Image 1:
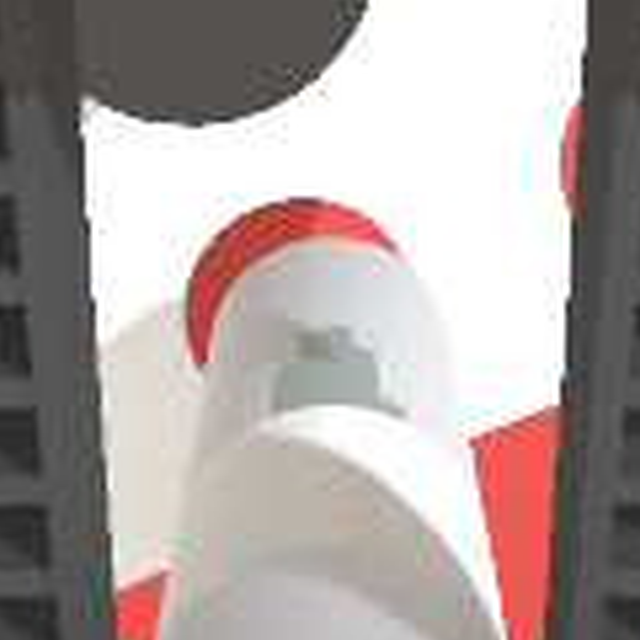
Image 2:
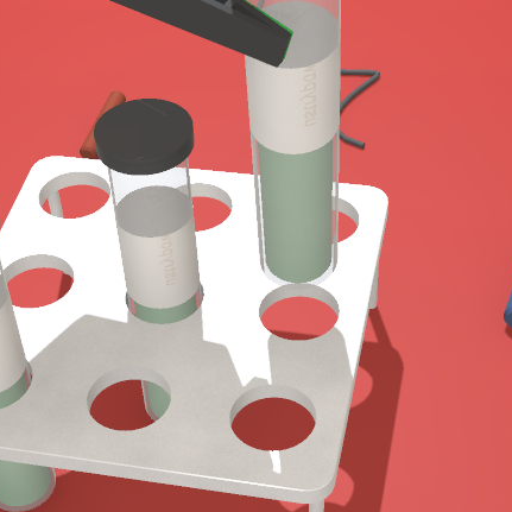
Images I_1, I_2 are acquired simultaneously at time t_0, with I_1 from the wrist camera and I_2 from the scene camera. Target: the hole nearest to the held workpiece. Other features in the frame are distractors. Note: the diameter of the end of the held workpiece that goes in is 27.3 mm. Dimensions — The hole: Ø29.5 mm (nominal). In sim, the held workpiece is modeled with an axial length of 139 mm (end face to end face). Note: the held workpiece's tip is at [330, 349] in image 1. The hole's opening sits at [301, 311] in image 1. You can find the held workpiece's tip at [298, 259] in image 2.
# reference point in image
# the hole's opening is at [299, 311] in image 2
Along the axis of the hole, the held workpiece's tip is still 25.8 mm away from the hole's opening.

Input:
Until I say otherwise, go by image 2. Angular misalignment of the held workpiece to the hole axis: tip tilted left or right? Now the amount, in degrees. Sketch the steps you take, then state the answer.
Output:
Tip at [298, 259]
50 mm back along its center line: [295, 163]
If it were straight, that would be at [296, 145]
The difference has a component of 1.3 px left
At about 3.14 px/mm, that's 1.3 / 3.14 = 0.4 mm
Its back end leans asin(0.4 / 50) = 0° that way
So: 0°
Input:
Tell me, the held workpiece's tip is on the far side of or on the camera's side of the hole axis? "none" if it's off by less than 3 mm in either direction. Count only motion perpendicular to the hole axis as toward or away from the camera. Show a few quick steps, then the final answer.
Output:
Image 2: tip at [298, 259], hole at [299, 311]
Image 1: tip at [330, 349], hole at [301, 311]
Let g be the gap along the axis, d the offset away from image 2's camera, and s the offset to the right in image 2
s ≈ 0.2 mm
In image 2 it looks 18.0 mm out along the axis: 0.7 g + 0.71 d = 18.0
In image 1 it looks -0.1 mm across the axis (right is positive): 1.0 d - 0.07 s = -0.1
Solving: g = 25.8 mm, d = -0.1 mm
So: none
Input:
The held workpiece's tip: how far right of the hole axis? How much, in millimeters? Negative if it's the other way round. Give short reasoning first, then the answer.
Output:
Tip at [298, 259], hole at [299, 311]
Gap along the axis ≈ 25.8 mm
Pushed straight in, it lands at [299, 311]
Its miss has a component of 0.4 px right
Scale that way ≈ 2.74 px/mm
Offset = 0.4 / 2.74 = 0.1 mm
So: 0.1
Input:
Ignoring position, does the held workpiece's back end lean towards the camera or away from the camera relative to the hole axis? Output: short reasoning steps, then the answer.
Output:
If it were straight, the held workpiece would be seen about 47° from end-on
It's seen about 38° from end-on
Its back end leans 47 - 38 = 9° towards the camera, so its tip points away from the camera
So: towards
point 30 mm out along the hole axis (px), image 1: [335, 354]
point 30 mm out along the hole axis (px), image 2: [298, 250]
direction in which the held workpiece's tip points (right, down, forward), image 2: [0.07, 0.55, 0.83]
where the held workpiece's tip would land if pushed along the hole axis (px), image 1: [301, 312]
